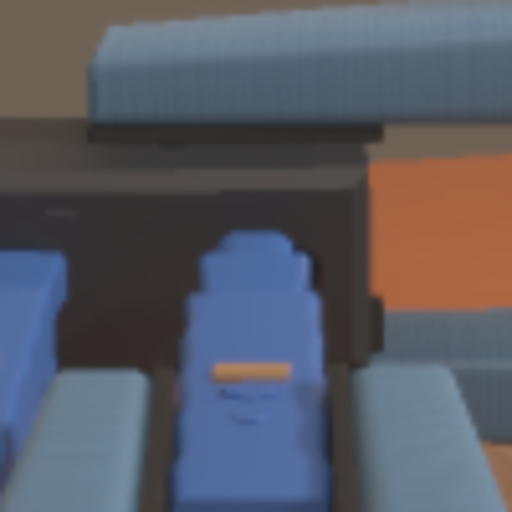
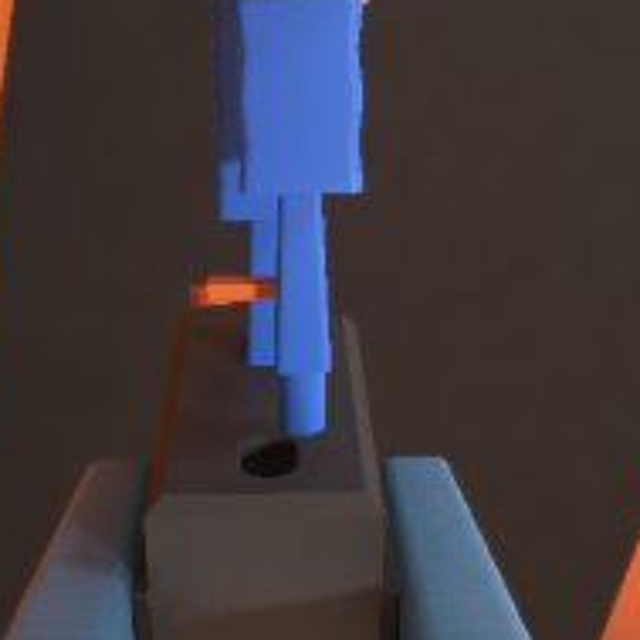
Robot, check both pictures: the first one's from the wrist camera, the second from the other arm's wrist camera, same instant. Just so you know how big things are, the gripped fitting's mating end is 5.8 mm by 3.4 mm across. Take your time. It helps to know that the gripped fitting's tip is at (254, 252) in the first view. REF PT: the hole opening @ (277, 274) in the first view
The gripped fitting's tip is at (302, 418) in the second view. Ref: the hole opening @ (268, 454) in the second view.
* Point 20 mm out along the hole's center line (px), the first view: (279, 380)
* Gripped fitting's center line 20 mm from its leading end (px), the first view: (253, 358)
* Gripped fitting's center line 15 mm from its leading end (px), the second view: (300, 228)
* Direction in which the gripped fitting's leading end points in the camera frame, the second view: [0.03, 0.96, 0.27]
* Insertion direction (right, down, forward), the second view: [0.03, 0.96, 0.27]
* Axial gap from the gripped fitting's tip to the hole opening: 2 mm
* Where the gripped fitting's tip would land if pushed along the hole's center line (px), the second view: (302, 443)
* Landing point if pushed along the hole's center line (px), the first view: (254, 243)
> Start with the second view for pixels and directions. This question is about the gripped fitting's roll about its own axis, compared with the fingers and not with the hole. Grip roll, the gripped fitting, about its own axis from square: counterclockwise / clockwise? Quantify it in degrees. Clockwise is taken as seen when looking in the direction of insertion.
0 degrees
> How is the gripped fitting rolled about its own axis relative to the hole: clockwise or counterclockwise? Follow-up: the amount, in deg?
0 degrees
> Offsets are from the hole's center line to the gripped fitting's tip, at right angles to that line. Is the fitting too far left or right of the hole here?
right
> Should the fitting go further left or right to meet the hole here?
left
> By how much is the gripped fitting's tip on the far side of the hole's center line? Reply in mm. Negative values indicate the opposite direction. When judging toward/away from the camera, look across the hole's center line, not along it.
+2
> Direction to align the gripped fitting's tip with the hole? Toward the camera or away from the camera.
Toward
